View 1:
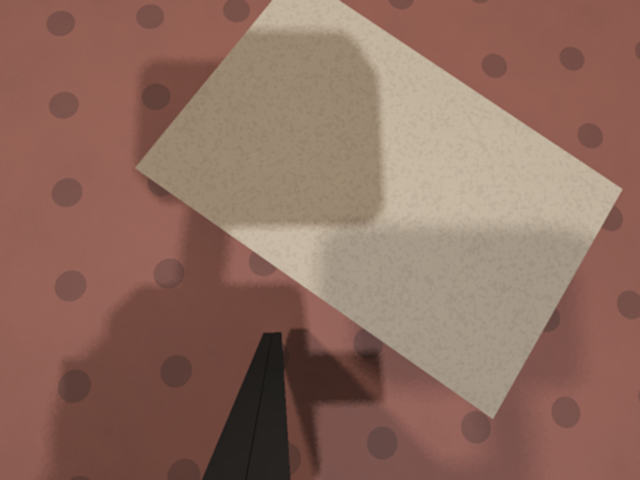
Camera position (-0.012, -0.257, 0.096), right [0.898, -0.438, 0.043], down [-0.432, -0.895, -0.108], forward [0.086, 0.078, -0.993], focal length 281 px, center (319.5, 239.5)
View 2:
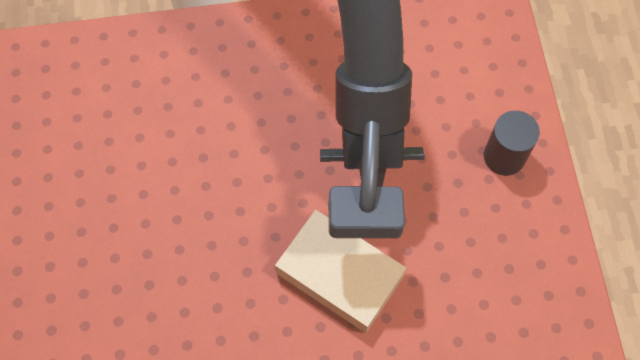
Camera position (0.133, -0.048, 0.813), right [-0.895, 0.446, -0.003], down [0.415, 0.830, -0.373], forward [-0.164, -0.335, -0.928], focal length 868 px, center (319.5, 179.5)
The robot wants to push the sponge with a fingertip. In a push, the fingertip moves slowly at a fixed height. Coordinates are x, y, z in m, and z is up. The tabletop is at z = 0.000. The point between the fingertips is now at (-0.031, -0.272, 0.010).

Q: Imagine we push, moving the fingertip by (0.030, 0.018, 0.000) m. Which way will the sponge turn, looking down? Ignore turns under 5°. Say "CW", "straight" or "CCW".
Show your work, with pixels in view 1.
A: The push goes from (274, 345) to (338, 247).
In view 1, it goes mostly up.
The center of mass is at (373, 194). Projected to the push's height, it's at (370, 198).
The push's line passes through the center of mass.
Pushing up, through the center of mass, slides it with almost no turn.
Answer: straight

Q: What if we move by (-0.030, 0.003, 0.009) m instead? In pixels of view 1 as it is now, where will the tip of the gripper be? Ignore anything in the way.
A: (157, 396)

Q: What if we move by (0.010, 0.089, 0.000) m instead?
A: (185, 75)

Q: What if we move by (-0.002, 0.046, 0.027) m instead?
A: (160, 181)
